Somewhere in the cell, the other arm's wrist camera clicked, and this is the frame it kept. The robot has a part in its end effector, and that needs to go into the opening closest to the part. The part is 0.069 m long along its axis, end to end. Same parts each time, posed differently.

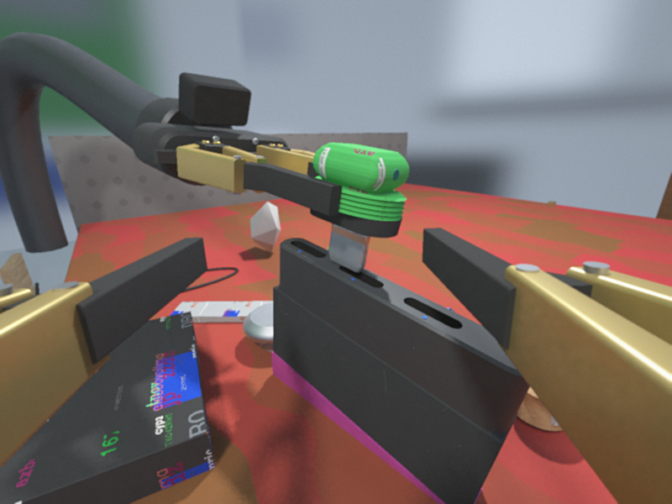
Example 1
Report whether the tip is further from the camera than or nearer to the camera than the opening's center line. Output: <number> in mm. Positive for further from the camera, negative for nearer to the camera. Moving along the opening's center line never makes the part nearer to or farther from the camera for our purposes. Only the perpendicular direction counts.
9

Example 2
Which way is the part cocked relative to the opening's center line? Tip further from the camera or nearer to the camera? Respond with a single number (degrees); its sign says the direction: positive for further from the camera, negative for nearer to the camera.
-3

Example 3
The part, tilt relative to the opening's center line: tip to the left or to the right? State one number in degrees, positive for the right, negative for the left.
-2

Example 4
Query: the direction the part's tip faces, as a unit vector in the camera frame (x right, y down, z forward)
[-0.13, 0.91, 0.39]

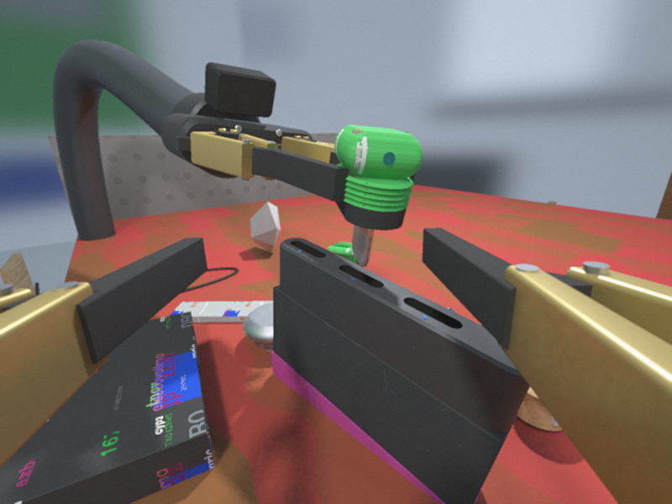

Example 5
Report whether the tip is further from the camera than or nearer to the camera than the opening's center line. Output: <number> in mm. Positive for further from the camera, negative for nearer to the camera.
1

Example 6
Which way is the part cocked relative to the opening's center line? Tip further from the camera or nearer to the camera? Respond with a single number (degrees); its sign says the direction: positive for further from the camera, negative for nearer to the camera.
0

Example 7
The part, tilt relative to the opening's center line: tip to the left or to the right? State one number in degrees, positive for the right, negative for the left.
-1

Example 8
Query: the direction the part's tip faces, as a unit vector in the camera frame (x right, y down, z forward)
[-0.10, 0.90, 0.43]
